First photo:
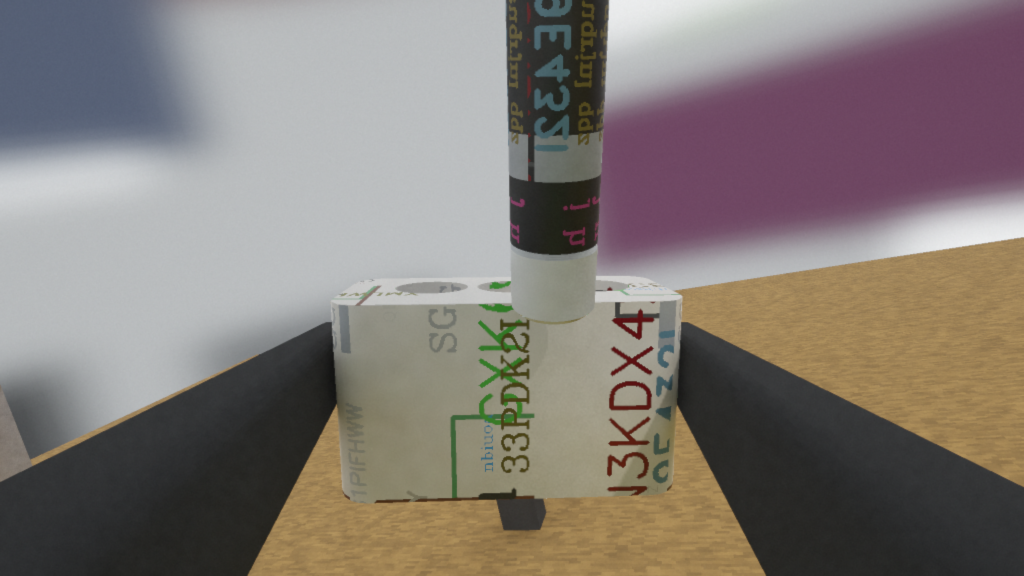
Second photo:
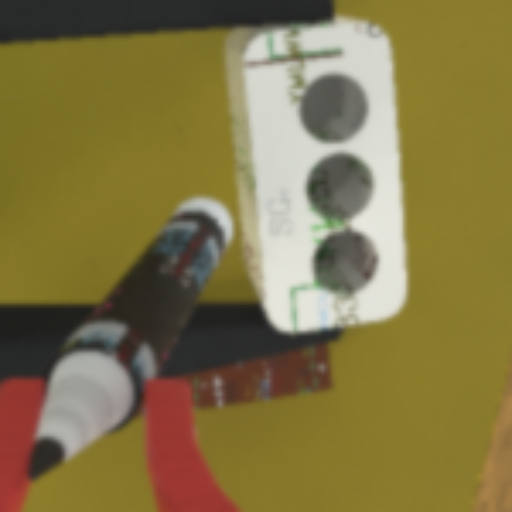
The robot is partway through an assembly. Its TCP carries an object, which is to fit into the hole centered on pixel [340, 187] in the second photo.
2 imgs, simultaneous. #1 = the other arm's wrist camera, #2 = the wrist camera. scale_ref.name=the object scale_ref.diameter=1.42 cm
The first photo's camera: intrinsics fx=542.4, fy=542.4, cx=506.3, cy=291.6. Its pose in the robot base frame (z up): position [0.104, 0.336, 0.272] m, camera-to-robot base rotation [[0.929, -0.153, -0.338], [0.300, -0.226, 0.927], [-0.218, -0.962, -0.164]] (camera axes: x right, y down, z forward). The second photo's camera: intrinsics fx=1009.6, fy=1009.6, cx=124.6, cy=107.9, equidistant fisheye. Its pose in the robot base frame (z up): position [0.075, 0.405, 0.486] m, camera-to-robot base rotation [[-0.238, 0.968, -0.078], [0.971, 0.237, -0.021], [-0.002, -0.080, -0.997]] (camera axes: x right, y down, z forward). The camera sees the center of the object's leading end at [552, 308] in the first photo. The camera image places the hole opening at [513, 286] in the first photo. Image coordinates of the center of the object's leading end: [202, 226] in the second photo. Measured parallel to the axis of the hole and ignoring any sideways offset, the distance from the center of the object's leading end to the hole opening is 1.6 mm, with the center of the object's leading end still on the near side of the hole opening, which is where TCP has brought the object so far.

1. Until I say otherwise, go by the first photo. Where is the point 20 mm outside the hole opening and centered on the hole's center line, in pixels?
[512, 198]
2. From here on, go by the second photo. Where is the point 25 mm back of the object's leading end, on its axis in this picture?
[183, 256]
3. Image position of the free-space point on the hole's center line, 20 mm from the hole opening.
[360, 206]
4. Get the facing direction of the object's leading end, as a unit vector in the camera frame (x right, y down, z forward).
[0.24, -0.13, 0.96]
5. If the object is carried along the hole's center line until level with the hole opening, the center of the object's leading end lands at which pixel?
[202, 225]
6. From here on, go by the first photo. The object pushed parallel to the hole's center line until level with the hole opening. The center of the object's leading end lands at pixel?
[552, 317]
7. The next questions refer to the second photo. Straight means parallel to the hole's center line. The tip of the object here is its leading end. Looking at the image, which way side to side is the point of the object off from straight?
Right
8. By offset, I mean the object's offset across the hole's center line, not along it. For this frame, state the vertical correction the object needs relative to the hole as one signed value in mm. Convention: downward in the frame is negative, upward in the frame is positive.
+9 mm
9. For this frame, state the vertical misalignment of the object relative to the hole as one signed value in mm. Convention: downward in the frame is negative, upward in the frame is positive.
-9 mm
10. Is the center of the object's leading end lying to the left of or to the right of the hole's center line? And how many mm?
33 mm left
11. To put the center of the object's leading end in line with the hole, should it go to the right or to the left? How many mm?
33 mm right
